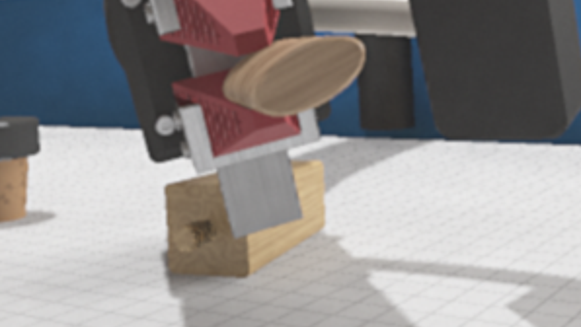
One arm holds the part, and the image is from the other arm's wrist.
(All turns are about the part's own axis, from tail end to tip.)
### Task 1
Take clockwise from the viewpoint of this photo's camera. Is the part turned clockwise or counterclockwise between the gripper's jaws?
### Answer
counterclockwise
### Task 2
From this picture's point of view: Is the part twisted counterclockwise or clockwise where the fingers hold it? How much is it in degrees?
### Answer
counterclockwise, 14.6°
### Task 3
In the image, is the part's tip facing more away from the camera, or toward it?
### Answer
toward
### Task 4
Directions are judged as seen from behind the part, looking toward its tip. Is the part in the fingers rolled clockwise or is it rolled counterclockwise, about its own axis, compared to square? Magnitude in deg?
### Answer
clockwise, 14.6°
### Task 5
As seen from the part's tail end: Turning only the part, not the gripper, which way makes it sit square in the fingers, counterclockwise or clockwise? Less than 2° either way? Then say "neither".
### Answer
counterclockwise
